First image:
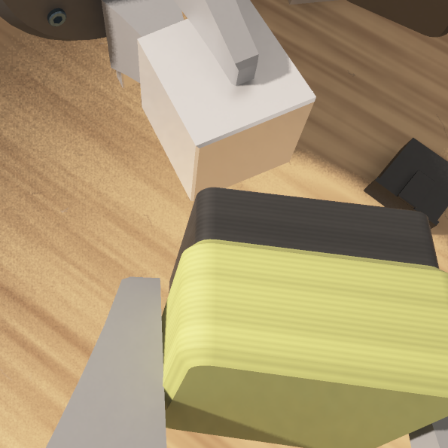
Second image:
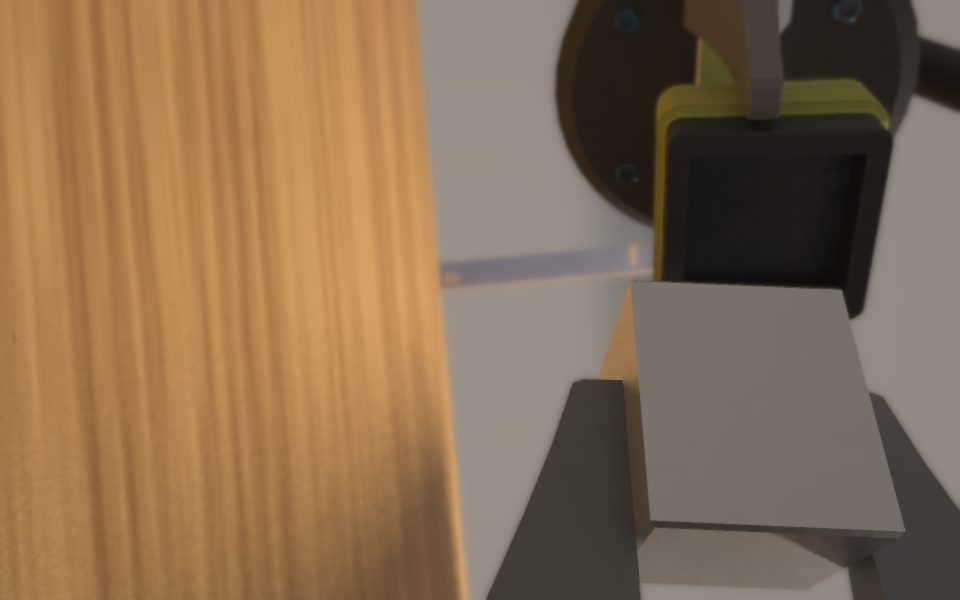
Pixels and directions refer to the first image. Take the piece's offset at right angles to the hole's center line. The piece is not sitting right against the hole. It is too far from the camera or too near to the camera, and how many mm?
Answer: Too far from the camera, by 8.9 mm.

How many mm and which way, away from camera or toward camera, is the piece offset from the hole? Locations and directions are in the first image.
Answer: 8.9 mm away from the camera.

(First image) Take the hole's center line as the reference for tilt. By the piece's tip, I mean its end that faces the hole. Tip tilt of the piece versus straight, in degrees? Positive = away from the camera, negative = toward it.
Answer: +15°

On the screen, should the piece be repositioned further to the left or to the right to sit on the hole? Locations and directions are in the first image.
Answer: It should be repositioned further to the right.

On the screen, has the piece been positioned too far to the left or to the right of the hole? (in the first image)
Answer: It has been positioned too far to the left.

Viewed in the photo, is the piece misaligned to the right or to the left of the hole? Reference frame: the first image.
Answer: Left

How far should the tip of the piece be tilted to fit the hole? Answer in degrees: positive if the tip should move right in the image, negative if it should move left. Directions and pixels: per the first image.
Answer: -25°

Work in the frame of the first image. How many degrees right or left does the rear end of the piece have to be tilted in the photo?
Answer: 25° right.
